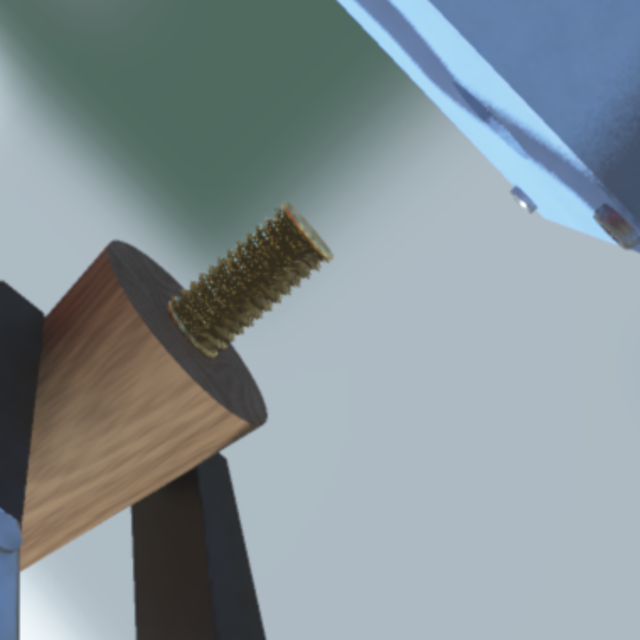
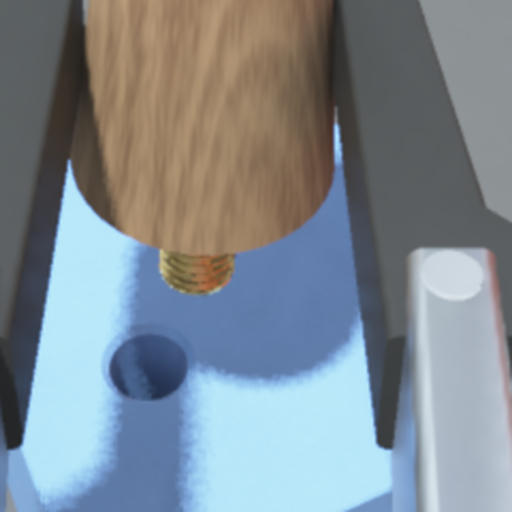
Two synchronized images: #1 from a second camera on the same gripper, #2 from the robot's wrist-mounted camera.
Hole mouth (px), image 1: (489,120)
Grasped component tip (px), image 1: (310,228)
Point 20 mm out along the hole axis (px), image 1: (364,233)
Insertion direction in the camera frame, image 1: [0.68, -0.64, -0.34]
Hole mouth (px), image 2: (148,361)
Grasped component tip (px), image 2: (196,267)
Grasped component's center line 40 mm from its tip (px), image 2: (210,24)
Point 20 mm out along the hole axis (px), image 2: (142,268)
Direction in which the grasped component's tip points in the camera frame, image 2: [-0.05, 0.80, 0.59]
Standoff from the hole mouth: 24 mm
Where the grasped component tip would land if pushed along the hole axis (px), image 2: (199,381)
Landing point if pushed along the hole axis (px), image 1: (464,86)

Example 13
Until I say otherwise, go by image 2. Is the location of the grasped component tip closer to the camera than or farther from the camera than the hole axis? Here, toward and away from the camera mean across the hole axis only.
Closer

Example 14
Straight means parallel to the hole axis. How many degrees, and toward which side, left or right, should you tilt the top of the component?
3 degrees, left

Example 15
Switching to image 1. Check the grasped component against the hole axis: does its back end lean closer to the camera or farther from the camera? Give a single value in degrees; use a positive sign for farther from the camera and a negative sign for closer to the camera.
-1
